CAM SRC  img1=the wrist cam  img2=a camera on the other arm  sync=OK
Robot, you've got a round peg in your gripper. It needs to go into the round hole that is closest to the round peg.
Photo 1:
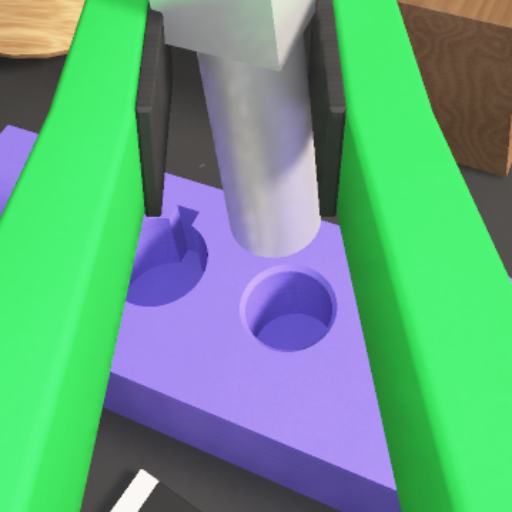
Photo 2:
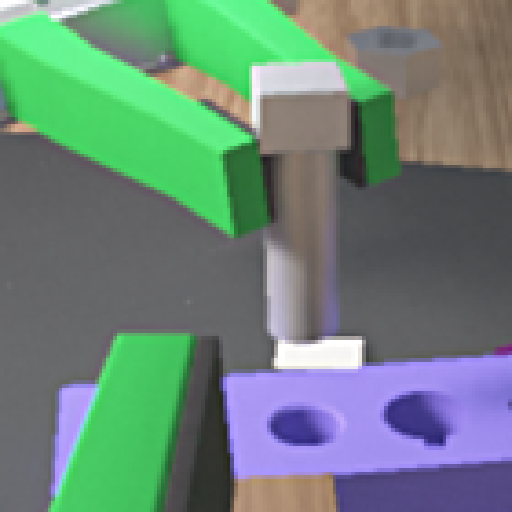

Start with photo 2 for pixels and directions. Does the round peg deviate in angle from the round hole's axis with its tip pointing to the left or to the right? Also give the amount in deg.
0°
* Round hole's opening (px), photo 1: (288, 306)
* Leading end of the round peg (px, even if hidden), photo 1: (275, 220)
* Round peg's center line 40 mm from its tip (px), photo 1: (252, 58)
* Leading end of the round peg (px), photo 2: (304, 329)
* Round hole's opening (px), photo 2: (306, 424)
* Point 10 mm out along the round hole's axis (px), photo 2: (305, 389)
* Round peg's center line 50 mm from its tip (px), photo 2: (299, 130)
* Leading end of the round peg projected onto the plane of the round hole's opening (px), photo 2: (306, 424)
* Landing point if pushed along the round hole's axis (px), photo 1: (288, 306)
